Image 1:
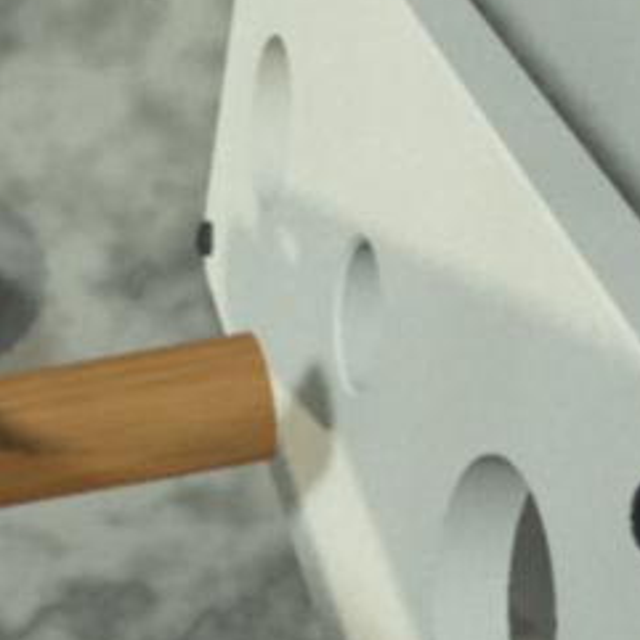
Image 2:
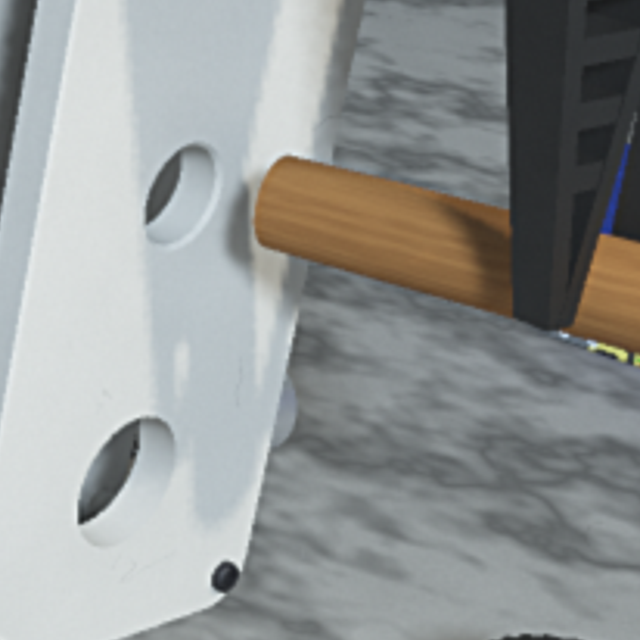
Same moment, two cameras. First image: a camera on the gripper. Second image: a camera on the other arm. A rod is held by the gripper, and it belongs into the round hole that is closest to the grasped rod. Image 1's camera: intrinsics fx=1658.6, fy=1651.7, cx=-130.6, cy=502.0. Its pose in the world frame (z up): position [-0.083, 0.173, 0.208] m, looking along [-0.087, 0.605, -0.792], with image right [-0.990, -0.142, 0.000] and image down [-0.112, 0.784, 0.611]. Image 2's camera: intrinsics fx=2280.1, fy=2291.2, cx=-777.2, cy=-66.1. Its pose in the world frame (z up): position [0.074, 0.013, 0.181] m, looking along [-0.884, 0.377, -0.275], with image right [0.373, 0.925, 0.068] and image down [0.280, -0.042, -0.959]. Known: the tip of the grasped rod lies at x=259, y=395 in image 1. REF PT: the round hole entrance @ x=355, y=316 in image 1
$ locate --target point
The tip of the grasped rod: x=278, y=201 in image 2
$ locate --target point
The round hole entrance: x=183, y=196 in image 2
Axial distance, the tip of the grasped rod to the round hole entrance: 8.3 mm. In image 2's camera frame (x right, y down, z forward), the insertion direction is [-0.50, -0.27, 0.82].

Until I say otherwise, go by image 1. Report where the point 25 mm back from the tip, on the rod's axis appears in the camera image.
x=6, y=441
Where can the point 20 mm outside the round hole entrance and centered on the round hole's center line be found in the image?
x=146, y=316
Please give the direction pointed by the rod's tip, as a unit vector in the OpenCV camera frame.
[0.98, -0.18, -0.03]
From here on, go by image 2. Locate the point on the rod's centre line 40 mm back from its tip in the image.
x=603, y=289
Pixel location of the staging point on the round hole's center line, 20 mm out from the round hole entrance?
x=315, y=254
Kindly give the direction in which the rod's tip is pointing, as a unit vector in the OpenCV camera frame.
[-0.64, -0.18, 0.75]
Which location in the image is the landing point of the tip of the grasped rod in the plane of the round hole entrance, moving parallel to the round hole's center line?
x=224, y=179
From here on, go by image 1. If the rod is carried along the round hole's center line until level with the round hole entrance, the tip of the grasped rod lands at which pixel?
x=344, y=395
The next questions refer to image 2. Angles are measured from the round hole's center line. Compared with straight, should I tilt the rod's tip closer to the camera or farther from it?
Farther from the camera.
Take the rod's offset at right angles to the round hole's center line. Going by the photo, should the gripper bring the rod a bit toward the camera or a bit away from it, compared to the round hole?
A bit toward the camera, 7.1 mm.
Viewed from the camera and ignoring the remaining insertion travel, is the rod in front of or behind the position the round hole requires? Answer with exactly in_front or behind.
behind
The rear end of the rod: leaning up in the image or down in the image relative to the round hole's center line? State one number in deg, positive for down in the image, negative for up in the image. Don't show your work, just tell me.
-8
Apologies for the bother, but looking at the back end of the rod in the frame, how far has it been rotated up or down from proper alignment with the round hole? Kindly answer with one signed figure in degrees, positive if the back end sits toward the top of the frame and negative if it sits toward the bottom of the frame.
+8°
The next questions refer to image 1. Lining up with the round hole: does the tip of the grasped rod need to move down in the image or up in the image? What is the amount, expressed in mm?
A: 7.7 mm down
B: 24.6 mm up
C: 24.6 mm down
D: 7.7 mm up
D
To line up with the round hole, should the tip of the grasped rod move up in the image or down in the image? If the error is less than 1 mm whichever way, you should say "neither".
up
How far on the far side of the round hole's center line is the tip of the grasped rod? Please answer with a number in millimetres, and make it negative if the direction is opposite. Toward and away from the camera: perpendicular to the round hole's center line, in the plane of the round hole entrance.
3.3
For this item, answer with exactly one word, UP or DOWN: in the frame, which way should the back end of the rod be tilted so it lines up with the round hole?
UP
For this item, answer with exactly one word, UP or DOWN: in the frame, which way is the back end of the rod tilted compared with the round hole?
DOWN
